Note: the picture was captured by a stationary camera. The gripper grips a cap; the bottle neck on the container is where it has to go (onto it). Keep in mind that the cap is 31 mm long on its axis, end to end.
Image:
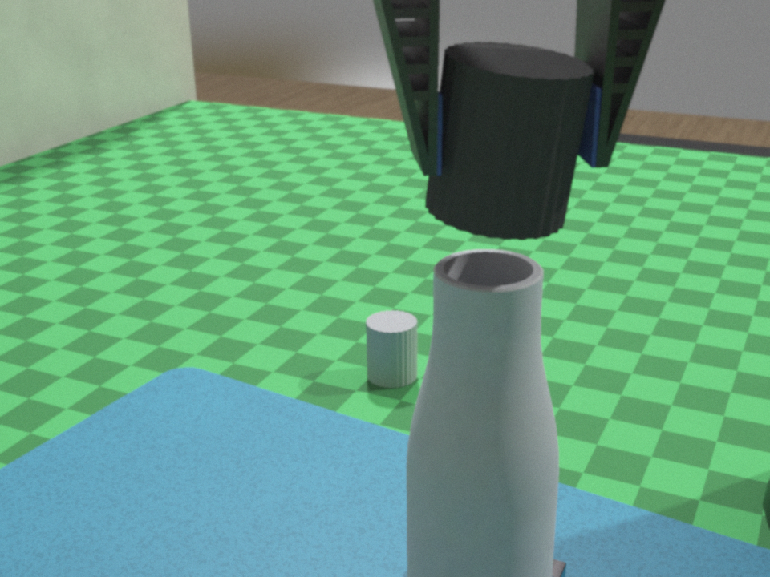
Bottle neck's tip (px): (488, 268)
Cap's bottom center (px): (494, 212)
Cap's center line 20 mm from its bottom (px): (510, 114)
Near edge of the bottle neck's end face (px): (487, 289)
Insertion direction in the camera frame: [0.01, 0.92, 0.40]
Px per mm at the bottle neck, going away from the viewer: 1.9
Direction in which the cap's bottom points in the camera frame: [-0.10, 0.89, 0.44]
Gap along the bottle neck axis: 12.2 mm
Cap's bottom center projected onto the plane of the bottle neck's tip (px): (492, 268)
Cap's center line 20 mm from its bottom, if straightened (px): (497, 112)

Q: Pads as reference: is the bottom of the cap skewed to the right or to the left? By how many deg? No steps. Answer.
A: 6° left

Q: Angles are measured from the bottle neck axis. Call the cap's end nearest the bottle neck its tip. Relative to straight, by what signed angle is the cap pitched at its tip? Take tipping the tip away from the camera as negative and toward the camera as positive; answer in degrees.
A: -2°

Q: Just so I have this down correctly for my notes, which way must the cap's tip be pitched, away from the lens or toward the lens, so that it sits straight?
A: Toward

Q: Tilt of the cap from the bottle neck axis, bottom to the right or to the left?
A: Left

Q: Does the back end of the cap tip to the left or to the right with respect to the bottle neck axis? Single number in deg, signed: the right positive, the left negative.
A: 7
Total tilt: 7°
